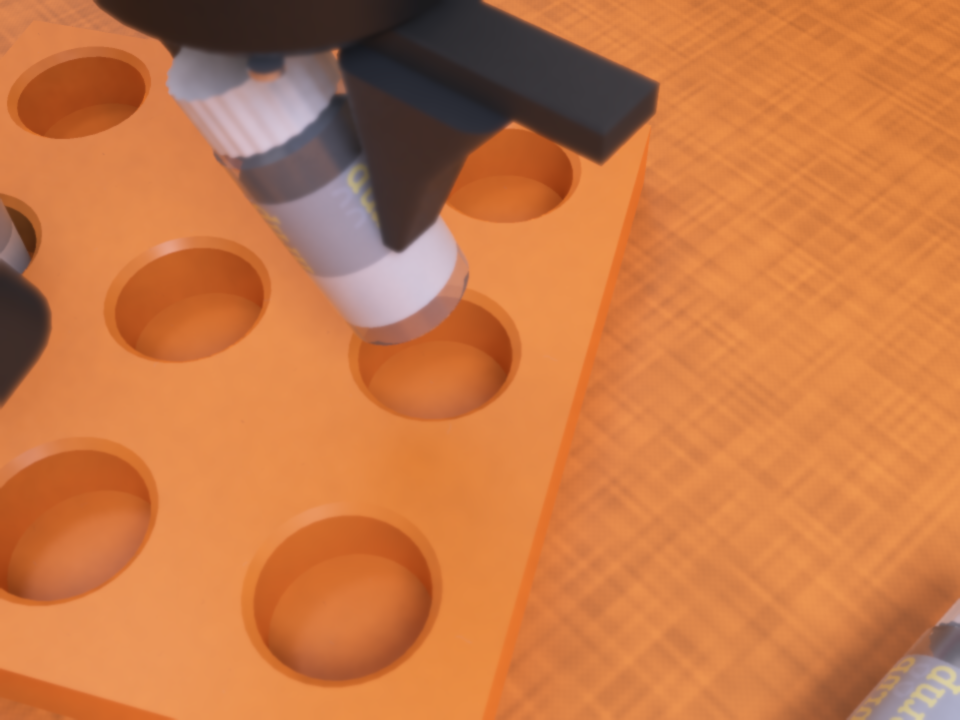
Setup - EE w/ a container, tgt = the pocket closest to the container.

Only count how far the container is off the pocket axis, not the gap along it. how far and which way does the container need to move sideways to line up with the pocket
3.7 mm right

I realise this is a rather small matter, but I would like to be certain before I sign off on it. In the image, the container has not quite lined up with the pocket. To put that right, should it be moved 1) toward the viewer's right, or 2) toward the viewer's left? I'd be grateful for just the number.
1

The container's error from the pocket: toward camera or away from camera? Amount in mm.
Toward camera, 7.6 mm.

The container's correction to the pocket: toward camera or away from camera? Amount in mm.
Away from camera, 7.6 mm.

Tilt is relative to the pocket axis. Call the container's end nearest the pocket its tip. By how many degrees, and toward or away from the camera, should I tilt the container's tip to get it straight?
5 degrees, away from the camera.

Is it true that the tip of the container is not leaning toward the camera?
No

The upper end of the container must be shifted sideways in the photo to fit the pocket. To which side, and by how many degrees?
Right, 22°

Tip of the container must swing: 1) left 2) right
1

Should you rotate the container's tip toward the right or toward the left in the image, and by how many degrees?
Toward the left, 22°
